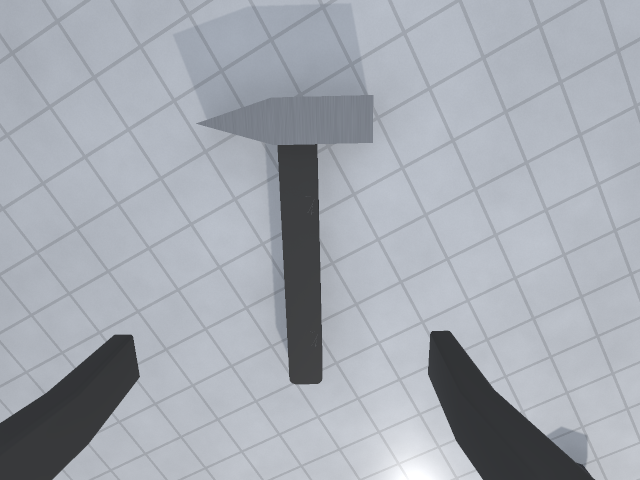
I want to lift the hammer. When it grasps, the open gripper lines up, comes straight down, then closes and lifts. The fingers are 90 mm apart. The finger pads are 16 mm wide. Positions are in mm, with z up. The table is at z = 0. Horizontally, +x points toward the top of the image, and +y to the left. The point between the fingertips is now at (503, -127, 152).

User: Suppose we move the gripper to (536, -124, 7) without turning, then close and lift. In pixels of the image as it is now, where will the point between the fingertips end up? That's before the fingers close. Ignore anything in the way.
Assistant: (300, 184)

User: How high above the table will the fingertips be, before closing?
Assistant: 7 mm

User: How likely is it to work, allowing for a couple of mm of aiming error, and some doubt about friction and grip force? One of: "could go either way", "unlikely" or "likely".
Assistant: likely

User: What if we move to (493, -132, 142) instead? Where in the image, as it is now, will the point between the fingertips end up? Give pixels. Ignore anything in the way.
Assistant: (299, 365)

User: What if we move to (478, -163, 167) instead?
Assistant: (405, 462)

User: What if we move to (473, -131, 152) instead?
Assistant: (296, 435)

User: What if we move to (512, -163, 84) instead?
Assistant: (373, 259)

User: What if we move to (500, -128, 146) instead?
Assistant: (286, 353)

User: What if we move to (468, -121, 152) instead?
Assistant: (266, 448)

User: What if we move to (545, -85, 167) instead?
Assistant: (96, 235)
